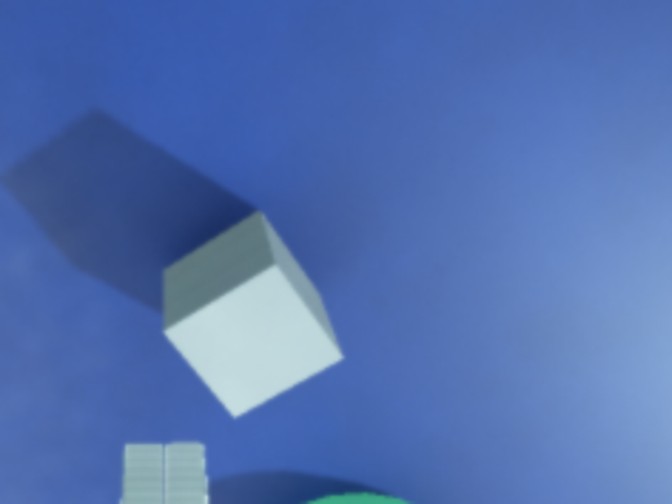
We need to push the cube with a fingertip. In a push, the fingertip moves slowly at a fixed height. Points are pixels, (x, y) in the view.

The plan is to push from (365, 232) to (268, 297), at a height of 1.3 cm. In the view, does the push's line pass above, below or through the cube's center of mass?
Through it

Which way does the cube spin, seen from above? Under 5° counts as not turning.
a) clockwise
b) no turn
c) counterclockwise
b
